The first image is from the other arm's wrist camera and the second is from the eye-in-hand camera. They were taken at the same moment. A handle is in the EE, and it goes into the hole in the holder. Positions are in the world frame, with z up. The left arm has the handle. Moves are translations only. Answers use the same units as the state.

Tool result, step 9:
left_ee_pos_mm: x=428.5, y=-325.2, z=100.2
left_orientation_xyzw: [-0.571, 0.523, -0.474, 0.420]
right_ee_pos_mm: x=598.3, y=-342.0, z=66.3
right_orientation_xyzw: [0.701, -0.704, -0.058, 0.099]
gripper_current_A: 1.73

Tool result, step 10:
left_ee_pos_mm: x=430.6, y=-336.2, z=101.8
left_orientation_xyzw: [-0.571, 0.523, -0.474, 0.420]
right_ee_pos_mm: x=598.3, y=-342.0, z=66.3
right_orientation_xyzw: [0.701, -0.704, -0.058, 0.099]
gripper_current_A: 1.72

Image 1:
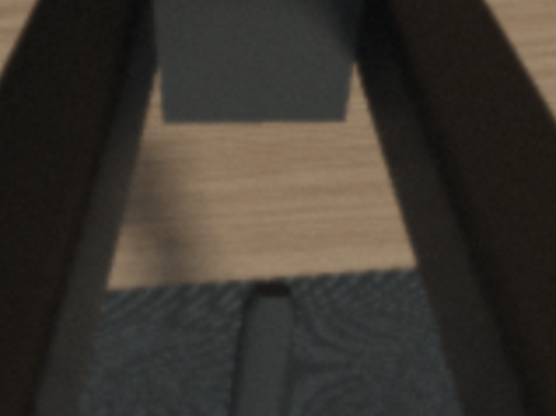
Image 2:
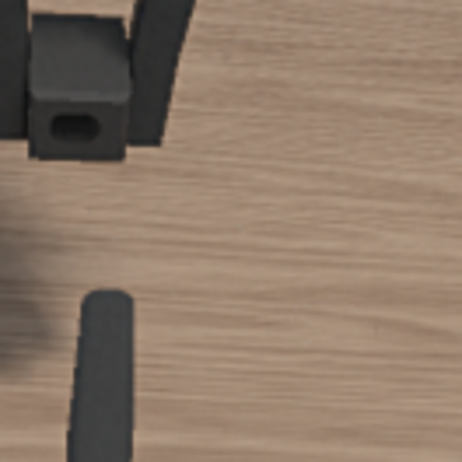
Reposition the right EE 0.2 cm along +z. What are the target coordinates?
x=598.3, y=-342.0, z=68.3
